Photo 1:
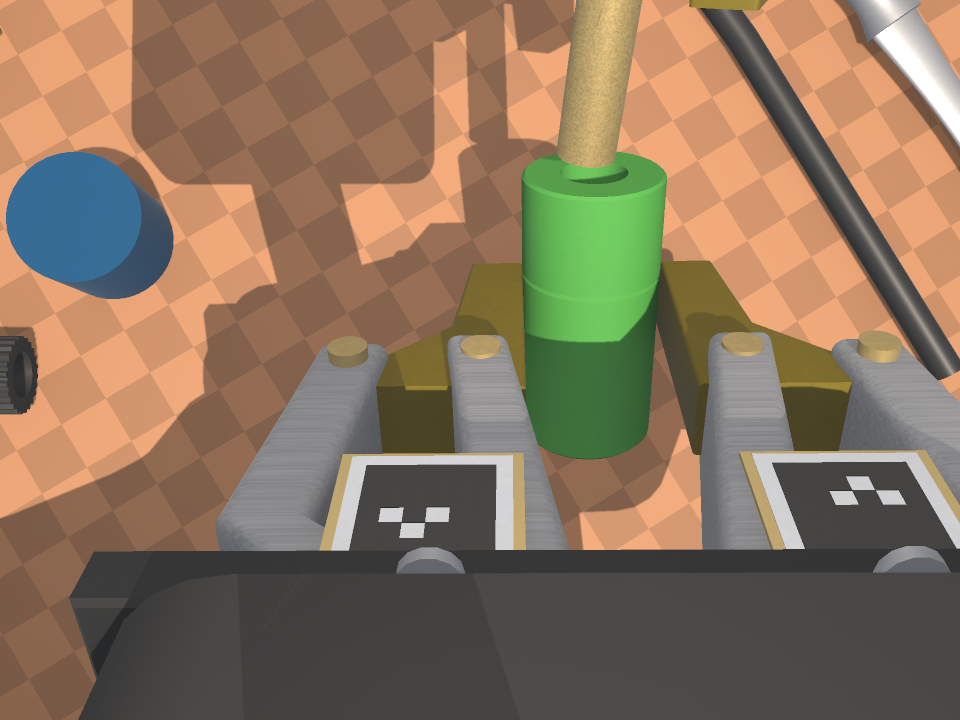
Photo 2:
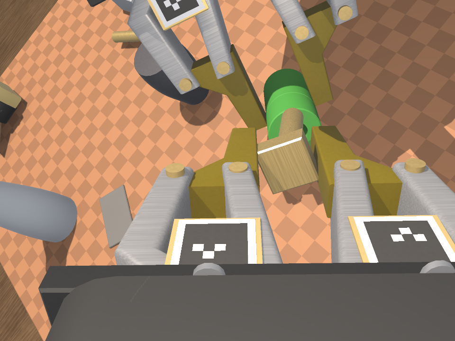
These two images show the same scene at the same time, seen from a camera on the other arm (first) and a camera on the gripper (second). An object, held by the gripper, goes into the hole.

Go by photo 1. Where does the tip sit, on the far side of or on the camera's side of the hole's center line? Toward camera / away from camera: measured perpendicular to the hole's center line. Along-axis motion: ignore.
camera's side

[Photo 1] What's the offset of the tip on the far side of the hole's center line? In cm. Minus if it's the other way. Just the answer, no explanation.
-0.86

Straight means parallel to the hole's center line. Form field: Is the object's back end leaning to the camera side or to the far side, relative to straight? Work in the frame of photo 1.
The back end leans 6° to the camera side.

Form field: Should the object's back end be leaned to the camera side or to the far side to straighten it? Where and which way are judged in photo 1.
The back end should be leaned 6° to the far side.

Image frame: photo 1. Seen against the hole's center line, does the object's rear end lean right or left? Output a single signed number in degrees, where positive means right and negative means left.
6
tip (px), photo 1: (585, 154)
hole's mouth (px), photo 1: (593, 172)
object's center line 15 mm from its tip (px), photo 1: (604, 31)
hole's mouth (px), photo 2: (295, 133)
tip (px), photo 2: (292, 117)
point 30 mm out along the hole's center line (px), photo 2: (304, 179)
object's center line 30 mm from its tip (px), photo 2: (287, 158)
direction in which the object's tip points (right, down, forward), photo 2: [0.17, -0.48, 0.86]
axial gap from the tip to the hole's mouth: 0.52 cm
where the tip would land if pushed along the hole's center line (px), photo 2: (291, 111)
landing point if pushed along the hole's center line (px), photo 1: (584, 195)
